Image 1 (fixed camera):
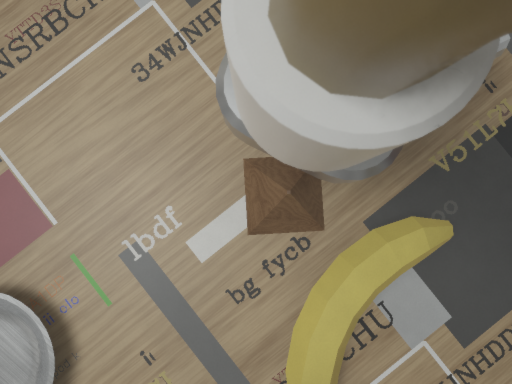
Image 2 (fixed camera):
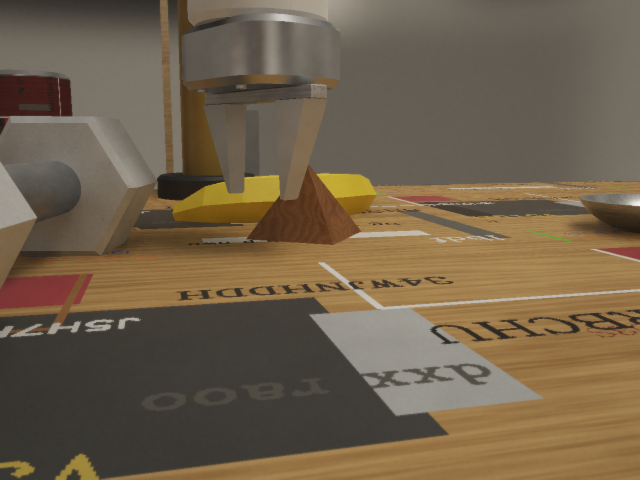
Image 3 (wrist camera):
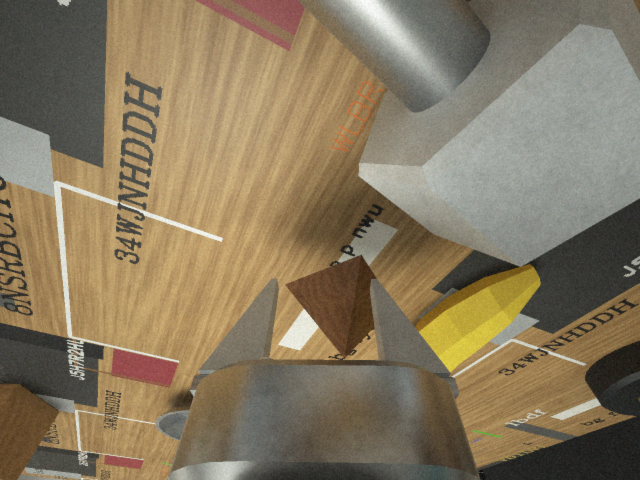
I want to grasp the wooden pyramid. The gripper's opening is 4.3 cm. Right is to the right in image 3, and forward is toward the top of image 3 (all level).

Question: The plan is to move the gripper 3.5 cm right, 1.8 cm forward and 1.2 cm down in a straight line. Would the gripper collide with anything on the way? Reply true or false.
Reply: false
